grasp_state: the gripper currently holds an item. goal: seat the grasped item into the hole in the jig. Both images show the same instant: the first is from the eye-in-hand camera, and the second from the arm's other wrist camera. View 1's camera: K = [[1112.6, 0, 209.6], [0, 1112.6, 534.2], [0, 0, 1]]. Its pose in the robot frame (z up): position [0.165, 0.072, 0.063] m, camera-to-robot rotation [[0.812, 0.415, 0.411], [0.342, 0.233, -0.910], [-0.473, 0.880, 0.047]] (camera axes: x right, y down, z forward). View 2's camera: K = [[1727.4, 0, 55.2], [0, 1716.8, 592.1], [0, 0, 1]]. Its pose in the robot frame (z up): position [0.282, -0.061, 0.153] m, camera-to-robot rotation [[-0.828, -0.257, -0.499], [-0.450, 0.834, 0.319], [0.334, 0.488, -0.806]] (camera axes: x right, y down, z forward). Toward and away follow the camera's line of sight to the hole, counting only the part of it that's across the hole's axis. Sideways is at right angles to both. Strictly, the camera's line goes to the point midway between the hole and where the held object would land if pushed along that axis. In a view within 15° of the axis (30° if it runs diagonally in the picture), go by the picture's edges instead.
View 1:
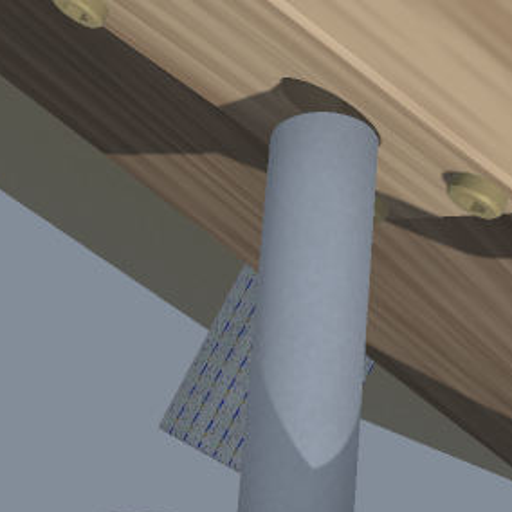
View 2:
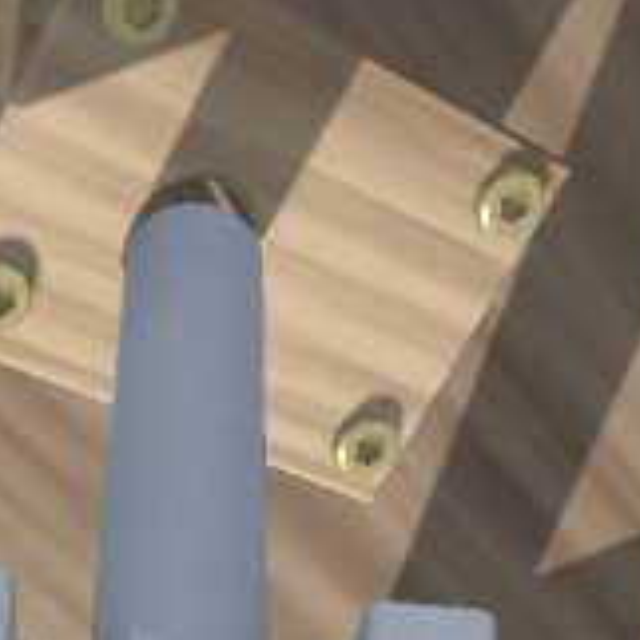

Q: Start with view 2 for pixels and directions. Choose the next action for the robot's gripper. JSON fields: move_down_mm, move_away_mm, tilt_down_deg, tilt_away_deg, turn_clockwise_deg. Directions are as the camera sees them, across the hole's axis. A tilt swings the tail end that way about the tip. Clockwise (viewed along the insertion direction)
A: {"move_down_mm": -0.9, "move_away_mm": 1.0, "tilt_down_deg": -26, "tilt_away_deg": 10, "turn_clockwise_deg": 0}
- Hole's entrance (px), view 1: [325, 114]
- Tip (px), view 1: [324, 143]
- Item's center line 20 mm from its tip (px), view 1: [310, 316]
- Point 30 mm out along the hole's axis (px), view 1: [193, 361]
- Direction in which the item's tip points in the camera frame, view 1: [0.09, -0.97, 0.21]
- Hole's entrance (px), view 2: [195, 250]
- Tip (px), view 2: [193, 263]
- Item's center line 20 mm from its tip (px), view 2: [188, 408]
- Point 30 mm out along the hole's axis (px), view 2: [361, 386]
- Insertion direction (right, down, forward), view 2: [-0.33, -0.49, 0.81]
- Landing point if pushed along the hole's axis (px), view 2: [180, 252]
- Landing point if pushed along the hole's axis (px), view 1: [336, 120]
